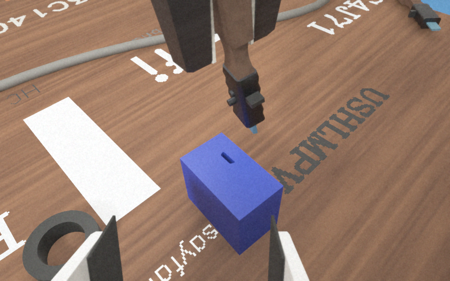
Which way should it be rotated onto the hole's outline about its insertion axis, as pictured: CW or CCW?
CCW
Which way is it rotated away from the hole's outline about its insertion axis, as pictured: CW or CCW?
CW
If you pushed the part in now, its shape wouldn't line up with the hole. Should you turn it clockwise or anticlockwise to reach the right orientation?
Turn it anticlockwise.
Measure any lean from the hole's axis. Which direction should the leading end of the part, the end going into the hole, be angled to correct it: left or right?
left
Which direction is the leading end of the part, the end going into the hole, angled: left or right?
right
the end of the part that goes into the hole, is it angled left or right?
right
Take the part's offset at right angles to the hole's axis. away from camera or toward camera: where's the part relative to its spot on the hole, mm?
away from camera, 8 mm
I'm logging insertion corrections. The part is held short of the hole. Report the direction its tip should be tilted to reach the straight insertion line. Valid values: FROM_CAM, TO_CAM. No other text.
TO_CAM
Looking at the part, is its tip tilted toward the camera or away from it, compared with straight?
away
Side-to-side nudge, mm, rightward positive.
-8 mm
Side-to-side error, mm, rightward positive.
8 mm
